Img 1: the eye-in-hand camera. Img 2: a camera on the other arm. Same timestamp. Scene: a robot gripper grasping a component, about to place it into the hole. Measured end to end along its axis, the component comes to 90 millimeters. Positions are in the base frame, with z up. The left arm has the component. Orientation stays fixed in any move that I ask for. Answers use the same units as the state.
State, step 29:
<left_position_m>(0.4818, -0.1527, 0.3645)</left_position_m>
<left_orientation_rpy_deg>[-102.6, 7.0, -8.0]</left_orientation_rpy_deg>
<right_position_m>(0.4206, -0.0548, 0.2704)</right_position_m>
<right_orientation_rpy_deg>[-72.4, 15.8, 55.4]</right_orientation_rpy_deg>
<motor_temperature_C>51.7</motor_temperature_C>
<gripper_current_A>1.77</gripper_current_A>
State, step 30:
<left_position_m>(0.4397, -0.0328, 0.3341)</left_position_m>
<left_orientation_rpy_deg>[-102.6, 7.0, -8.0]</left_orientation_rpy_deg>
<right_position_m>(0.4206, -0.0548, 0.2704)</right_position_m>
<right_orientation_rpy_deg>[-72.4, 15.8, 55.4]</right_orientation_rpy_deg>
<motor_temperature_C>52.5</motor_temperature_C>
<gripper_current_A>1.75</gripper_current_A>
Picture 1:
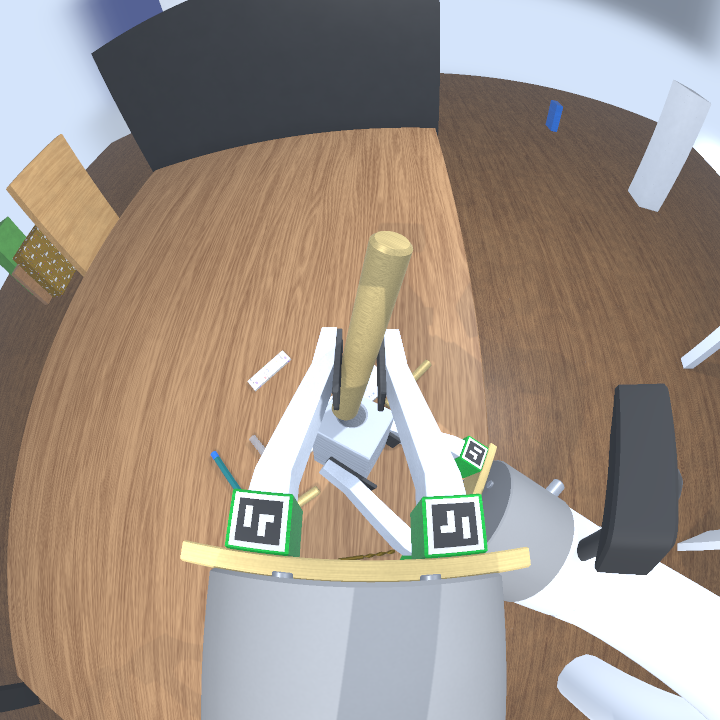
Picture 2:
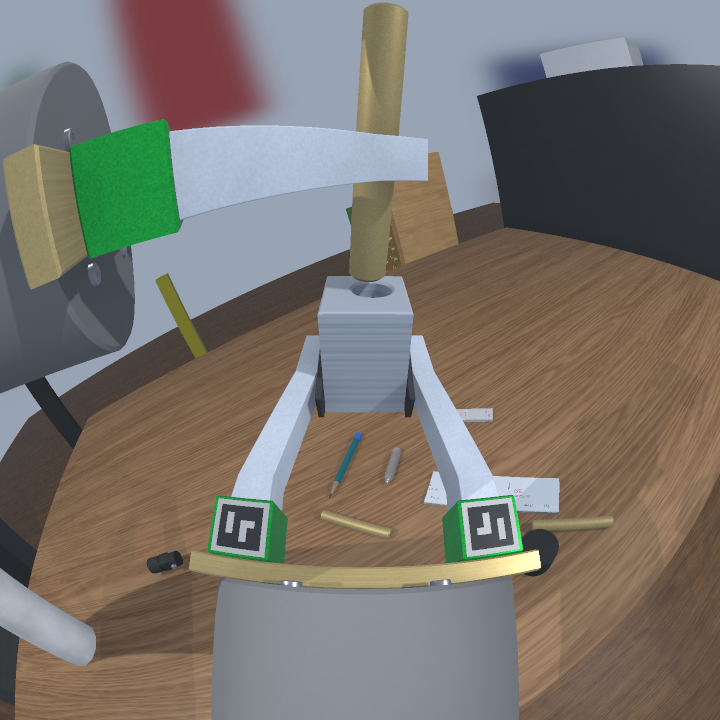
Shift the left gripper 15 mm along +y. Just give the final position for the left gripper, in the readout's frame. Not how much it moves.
(0.4397, -0.0178, 0.3341)
